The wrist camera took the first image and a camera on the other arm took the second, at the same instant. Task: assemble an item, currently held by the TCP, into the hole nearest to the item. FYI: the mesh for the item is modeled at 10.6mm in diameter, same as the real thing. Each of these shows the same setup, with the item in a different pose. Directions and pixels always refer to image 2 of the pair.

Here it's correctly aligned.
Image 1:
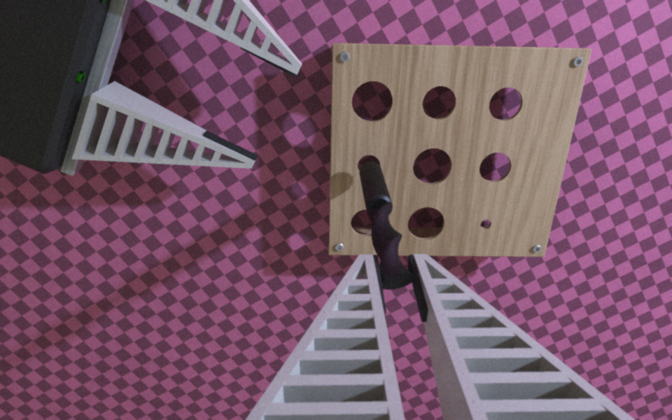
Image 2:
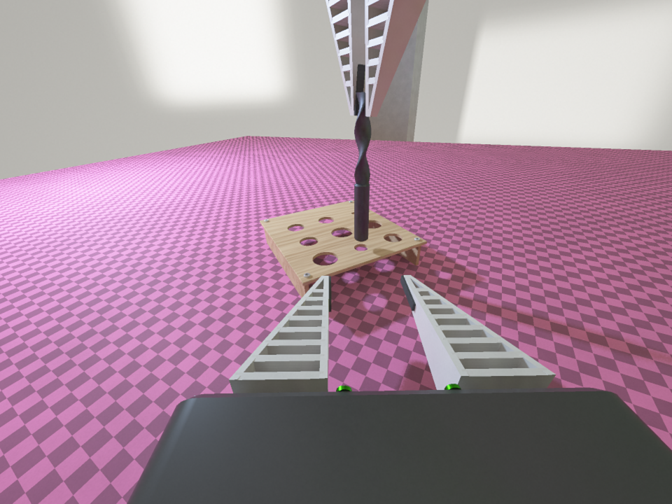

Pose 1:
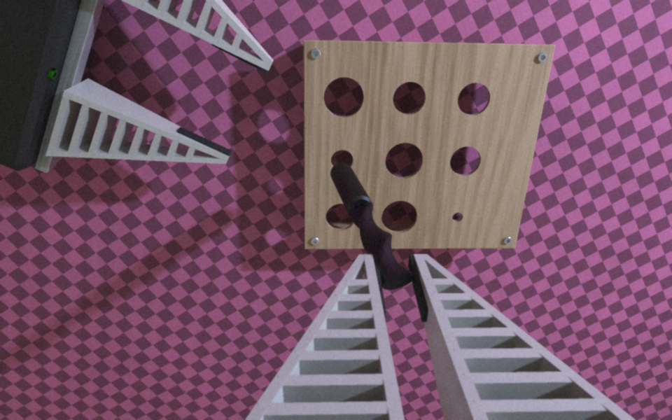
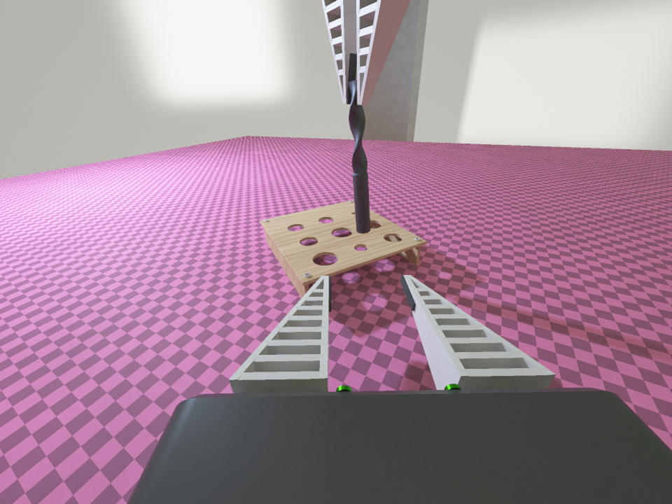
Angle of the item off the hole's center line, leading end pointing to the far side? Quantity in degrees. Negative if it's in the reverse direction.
-6
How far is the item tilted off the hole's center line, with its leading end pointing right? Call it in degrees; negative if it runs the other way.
4
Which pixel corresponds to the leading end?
(363,231)

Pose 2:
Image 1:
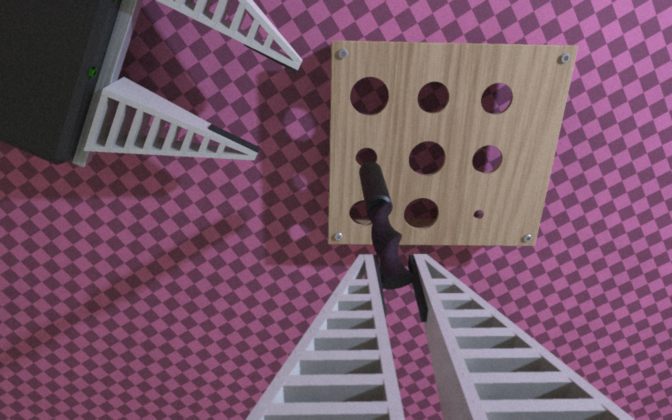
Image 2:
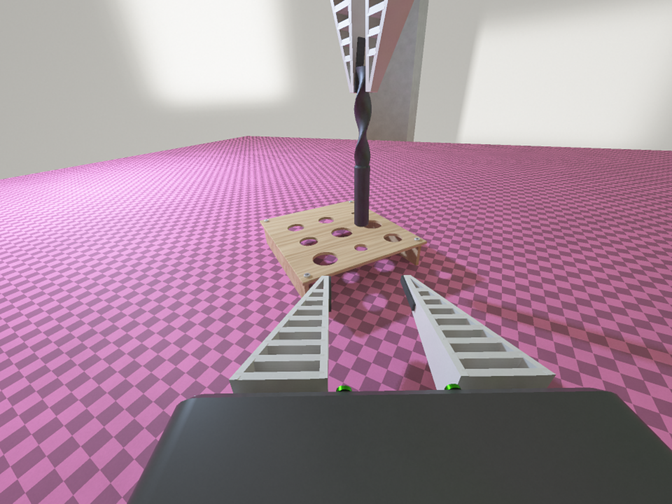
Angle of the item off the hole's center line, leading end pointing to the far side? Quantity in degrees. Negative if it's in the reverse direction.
0
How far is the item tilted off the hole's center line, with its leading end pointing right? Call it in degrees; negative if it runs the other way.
0
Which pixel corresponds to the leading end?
(361,224)

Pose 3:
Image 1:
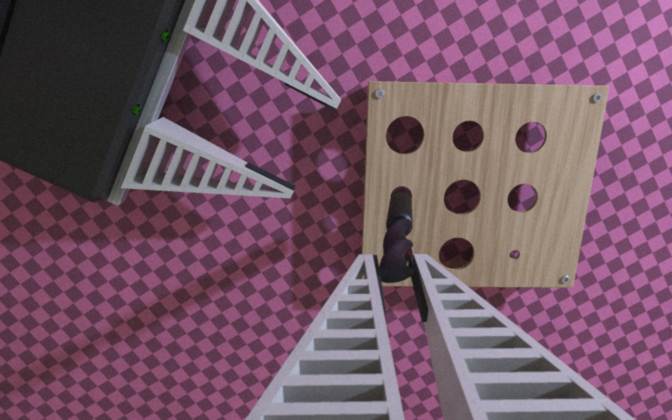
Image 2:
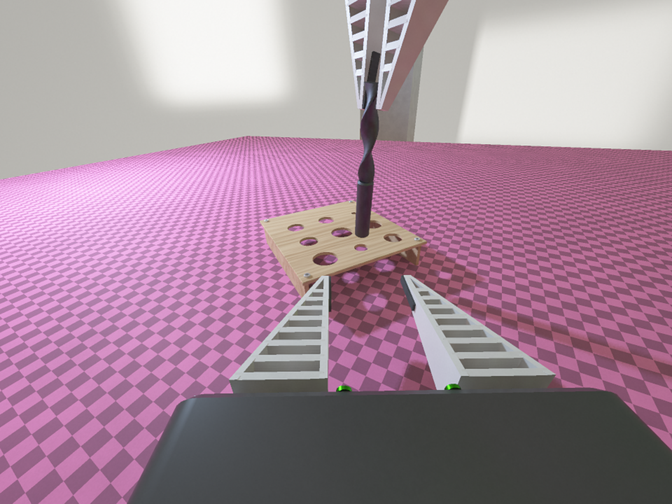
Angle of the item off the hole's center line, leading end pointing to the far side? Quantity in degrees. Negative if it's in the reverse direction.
10
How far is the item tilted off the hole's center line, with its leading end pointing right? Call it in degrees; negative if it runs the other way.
-3
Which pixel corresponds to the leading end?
(361,234)

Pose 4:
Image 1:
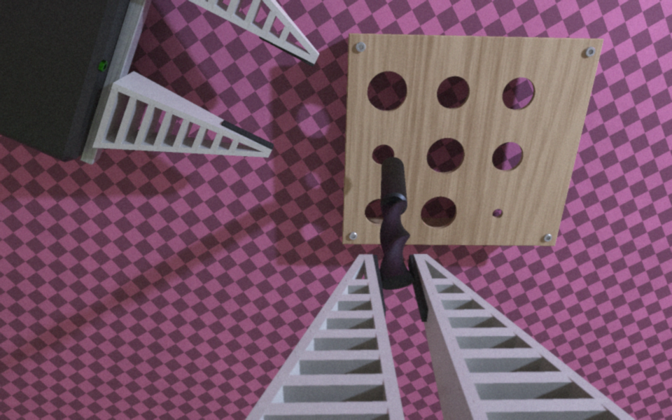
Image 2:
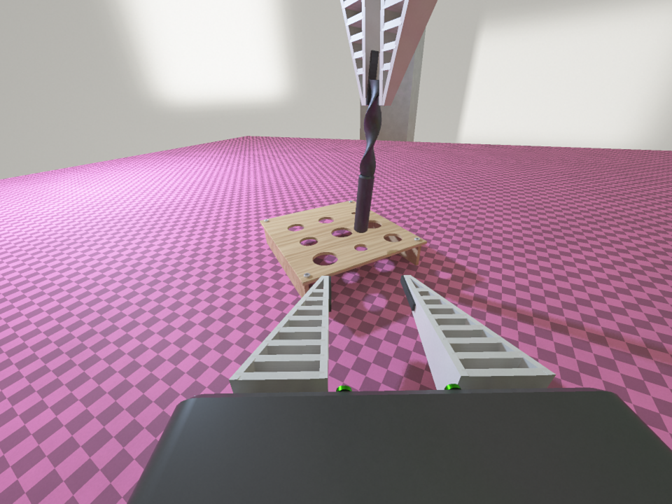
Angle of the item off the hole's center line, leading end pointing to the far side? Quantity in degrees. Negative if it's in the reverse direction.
5
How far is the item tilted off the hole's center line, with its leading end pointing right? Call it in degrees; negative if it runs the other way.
-5
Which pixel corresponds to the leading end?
(360,230)
